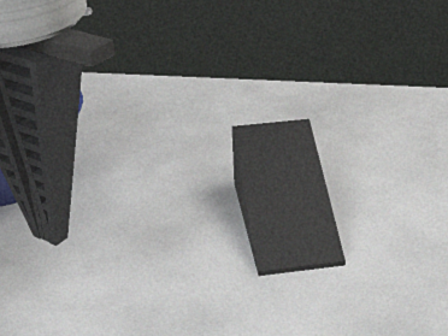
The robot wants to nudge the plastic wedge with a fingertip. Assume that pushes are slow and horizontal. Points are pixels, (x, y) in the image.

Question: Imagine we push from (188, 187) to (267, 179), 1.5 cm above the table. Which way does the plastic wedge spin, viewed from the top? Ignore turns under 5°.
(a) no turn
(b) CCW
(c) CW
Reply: c
